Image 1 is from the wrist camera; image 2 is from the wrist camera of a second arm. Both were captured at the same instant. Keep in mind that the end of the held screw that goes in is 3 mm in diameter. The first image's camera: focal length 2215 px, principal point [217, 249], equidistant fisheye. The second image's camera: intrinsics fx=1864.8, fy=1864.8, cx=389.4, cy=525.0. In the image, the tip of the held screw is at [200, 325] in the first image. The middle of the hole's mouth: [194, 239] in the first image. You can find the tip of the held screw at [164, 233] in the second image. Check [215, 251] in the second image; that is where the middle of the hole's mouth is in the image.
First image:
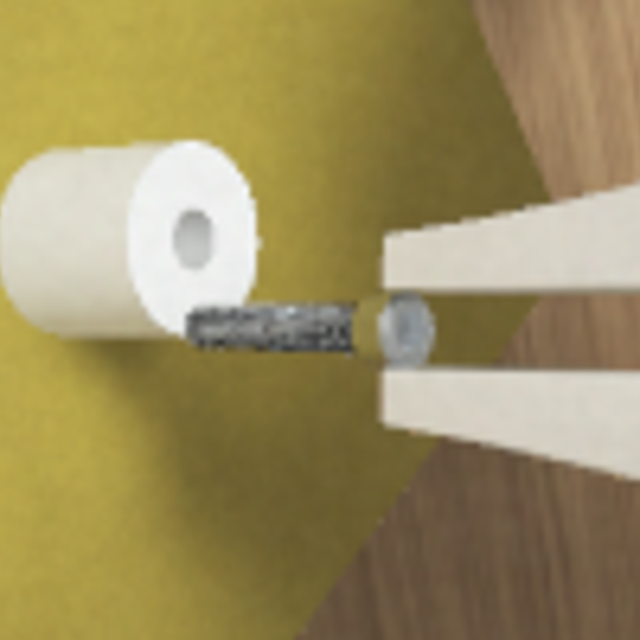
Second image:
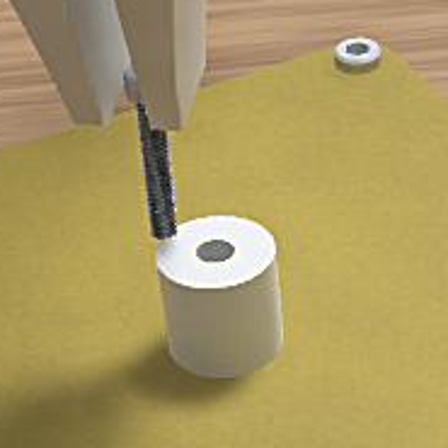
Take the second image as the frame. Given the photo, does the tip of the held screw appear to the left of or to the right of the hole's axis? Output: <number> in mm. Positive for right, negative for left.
-5
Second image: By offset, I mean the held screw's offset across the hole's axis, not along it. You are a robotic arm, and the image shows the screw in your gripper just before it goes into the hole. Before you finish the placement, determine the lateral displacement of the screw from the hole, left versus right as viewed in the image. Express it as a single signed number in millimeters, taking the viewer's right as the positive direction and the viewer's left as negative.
-5 mm
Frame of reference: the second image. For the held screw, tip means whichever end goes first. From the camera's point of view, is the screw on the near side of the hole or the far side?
The far side.
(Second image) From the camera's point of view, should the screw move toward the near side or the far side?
Toward the near side.
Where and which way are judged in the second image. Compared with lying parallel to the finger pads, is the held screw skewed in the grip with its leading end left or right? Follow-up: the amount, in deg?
1° right
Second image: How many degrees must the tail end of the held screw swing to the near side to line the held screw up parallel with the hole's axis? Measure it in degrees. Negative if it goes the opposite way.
6
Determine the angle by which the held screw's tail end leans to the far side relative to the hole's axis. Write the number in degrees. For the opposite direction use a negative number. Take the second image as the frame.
6
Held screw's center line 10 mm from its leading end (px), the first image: [308, 328]
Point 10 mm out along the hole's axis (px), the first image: [313, 236]
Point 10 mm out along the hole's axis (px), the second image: [205, 172]
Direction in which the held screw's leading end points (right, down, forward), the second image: [0.02, 0.78, 0.62]
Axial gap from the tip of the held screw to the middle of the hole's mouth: 1 mm
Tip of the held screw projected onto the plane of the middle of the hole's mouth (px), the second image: [165, 243]
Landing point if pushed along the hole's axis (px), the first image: [186, 325]
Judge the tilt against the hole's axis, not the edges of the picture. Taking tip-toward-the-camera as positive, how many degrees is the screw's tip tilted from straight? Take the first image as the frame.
-7 degrees
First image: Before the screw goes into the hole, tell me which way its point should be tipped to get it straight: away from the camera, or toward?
Toward
